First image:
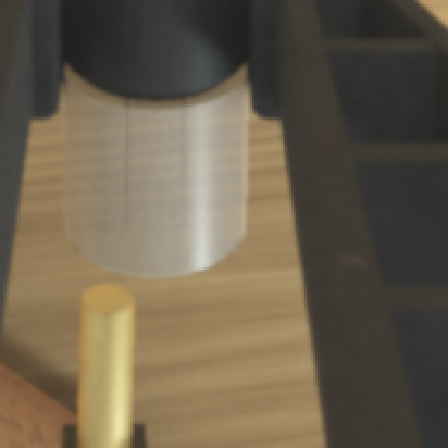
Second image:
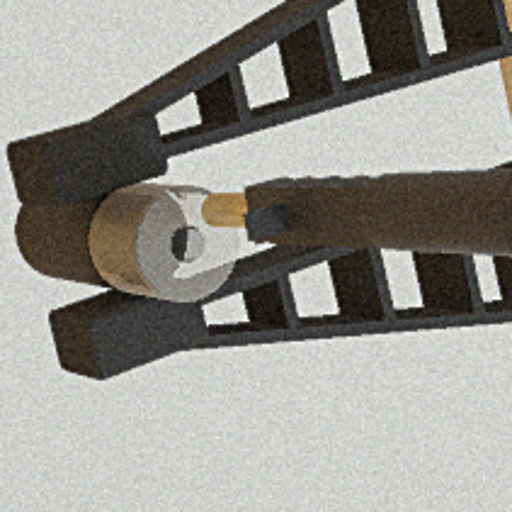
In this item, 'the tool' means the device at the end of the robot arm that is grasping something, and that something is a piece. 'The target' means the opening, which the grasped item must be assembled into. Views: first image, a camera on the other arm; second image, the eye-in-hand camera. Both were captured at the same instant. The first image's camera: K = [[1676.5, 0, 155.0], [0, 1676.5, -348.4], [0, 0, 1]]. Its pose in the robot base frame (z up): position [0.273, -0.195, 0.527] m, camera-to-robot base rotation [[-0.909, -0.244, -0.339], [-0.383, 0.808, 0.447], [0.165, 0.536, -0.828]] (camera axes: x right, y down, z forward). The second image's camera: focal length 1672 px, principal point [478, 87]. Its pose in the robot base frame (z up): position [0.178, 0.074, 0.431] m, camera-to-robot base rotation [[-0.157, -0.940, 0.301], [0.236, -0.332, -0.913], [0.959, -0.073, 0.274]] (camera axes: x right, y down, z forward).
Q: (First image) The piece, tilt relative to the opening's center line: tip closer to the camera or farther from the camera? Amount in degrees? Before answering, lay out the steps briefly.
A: Tip at [107, 298]
10 mm back along its center line: [104, 424]
If it were straight, that would be at [108, 421]
The difference has a component of 3.3 px closer to the camera
At about 9.47 px/mm, that's 3.3 / 9.47 = 0.3 mm
Its rear end leans asin(0.3 / 10) = 2° that way, so its tip points farther from the camera
So: Farther, 2 degrees
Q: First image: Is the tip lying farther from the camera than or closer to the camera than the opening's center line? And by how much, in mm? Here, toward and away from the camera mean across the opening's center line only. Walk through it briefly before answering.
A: The first image: tip at [107, 298], opening at [155, 227]
The second image: tip at [216, 210], opening at [188, 243]
Let g be the gap along the axis, d the offset away from the first image's camera, and s the offset to the right in the first image
s ≈ -3.4 mm
In the first image it looks 4.8 mm out along the axis: 0.84 g - 0.54 d - 0.01 s = 4.8
In the second image it looks 2.5 mm out along the axis: 0.43 g - 0.83 d + 0.35 s = 2.5
Solving: g = 4.2 mm, d = -2.3 mm
So: Closer, 2.3 mm
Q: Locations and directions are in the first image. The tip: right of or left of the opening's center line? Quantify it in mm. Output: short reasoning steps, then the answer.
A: Tip at [107, 298], opening at [155, 227]
Gap along the axis ≈ 4.2 mm
Pushed straight in, it lands at [107, 245]
Its miss has a component of 48.4 px left
Scale that way ≈ 14.16 px/mm
Offset = 48.4 / 14.16 = 3.4 mm
So: Left, 3.4 mm
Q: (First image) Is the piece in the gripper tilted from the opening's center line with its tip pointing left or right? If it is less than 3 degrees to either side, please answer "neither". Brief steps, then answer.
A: Tip at [107, 298]
10 mm back along its center line: [104, 424]
If it were straight, that would be at [108, 421]
The difference has a component of 3.4 px left
At about 13.92 px/mm, that's 3.4 / 13.92 = 0.2 mm
Its rear end leans asin(0.2 / 10) = 1° that way, so its tip points right
So: neither
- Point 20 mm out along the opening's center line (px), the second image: [273, 254]
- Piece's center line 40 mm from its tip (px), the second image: [424, 211]
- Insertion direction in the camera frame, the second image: [-0.57, 0.02, 0.82]
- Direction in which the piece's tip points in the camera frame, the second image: [-0.60, 0.05, 0.80]
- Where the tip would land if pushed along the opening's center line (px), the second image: [199, 208]
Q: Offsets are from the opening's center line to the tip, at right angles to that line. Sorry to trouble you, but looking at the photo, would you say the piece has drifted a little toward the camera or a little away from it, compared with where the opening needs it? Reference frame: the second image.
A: away
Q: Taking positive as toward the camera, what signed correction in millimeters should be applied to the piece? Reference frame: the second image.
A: +0.8 mm
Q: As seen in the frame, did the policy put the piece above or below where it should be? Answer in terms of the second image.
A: Above
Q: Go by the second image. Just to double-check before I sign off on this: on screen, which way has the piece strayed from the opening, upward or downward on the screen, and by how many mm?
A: Upward, 4.0 mm
